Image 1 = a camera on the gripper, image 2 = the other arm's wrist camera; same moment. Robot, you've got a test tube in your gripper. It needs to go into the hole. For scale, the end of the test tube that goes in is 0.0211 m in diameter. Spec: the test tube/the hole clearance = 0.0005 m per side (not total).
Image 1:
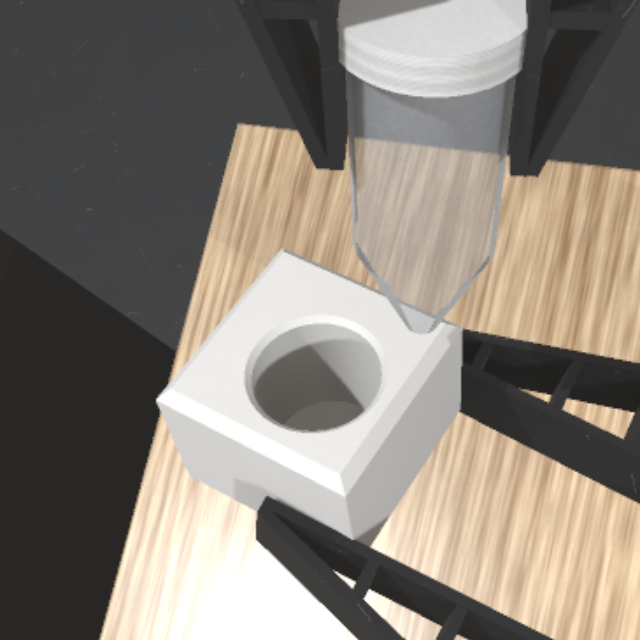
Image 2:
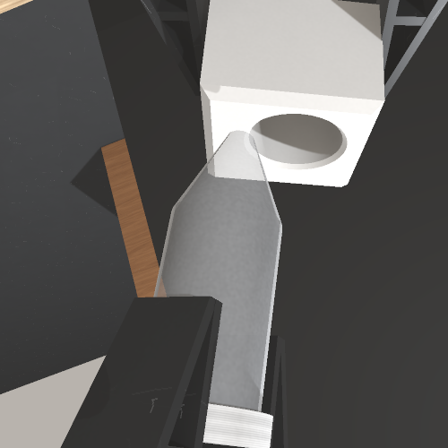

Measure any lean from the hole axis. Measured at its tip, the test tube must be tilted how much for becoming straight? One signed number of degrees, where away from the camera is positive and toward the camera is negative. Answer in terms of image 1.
+3°
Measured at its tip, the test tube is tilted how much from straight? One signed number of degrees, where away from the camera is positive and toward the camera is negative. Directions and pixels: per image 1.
-3°
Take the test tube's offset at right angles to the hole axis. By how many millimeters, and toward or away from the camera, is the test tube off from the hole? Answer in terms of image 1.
1.9 mm away from the camera.
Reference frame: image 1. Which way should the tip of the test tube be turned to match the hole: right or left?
Right
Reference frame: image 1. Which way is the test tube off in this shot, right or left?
It's off to the right.
